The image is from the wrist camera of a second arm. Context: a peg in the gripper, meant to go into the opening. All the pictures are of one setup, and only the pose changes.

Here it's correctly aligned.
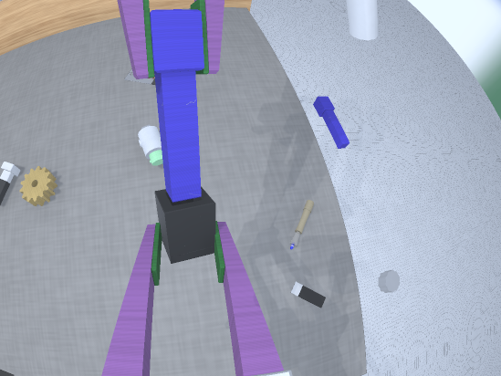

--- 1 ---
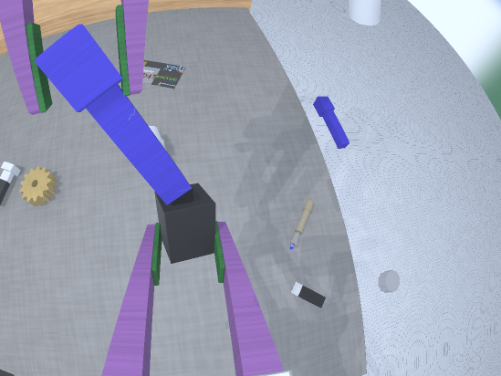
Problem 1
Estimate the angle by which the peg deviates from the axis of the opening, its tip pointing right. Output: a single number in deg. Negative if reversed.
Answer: 26

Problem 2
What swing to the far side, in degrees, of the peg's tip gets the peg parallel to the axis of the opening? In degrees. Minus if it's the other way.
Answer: -15

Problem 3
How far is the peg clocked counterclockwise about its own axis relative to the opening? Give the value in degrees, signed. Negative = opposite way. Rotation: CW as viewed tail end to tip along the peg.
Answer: -1

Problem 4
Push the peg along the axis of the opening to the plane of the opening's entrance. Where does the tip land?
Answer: [176, 197]
